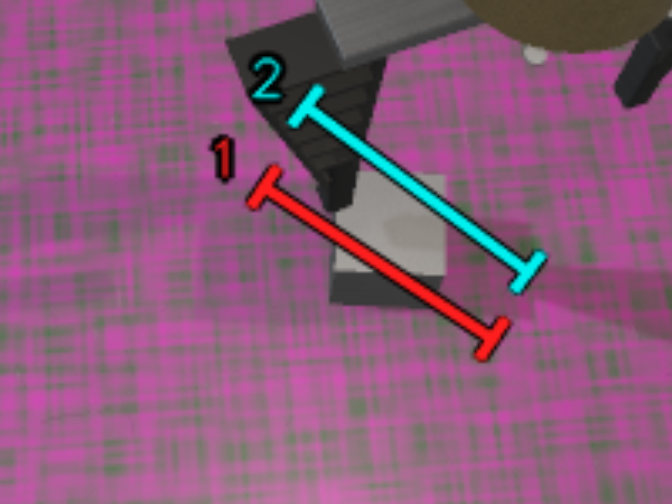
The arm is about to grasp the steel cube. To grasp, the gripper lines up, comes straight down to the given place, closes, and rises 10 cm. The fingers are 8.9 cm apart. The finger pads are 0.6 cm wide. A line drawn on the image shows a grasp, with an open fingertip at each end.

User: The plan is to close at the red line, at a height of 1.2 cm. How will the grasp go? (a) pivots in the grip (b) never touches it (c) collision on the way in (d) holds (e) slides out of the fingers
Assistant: d
